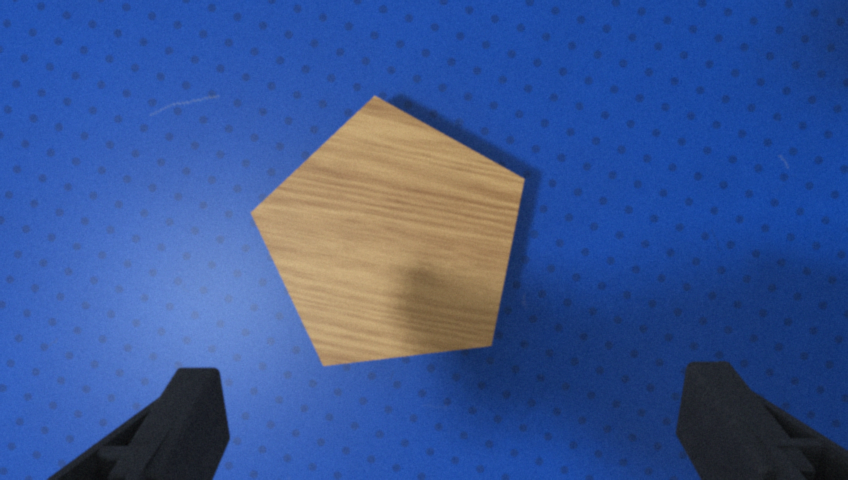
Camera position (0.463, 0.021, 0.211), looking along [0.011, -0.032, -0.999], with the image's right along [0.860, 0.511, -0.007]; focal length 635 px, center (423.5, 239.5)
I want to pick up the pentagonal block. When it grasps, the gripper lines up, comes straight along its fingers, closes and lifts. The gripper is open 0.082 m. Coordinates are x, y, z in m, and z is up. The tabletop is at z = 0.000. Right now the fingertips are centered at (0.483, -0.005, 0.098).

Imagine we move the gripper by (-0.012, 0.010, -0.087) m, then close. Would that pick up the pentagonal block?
No

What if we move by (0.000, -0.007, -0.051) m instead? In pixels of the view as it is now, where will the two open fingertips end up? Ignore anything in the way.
(273, 371) and (588, 367)
